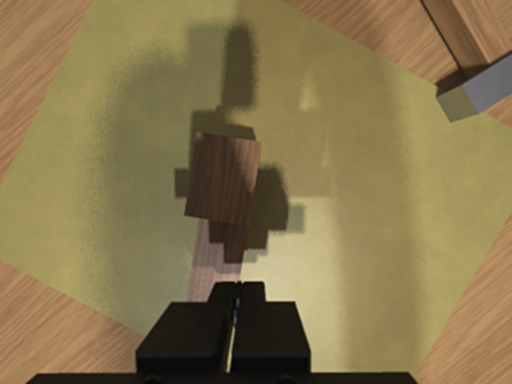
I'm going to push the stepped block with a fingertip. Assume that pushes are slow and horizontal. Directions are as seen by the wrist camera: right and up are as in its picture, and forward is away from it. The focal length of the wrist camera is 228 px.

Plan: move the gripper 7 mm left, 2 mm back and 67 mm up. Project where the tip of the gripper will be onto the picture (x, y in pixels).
(226, 172)

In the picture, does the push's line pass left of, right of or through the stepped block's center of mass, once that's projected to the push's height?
Right of it

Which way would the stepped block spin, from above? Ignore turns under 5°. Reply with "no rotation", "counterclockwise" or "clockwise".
counterclockwise

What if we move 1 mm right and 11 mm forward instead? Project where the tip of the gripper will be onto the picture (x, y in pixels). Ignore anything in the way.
(242, 285)

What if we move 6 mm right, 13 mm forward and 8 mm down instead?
(250, 296)
